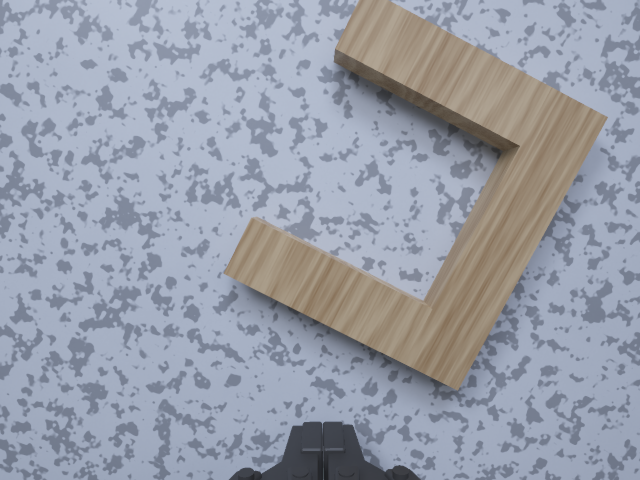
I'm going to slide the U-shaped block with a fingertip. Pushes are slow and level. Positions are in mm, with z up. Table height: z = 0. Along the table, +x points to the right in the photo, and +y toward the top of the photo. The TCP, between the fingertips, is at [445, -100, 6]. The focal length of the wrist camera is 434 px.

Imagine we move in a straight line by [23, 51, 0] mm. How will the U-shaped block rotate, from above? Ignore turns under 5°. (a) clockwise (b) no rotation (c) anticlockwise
b

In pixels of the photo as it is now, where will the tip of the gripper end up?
[388, 294]

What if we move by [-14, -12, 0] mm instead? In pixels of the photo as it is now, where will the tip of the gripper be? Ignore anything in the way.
[284, 471]

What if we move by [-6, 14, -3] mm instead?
[306, 396]

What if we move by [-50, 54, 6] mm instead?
[169, 291]
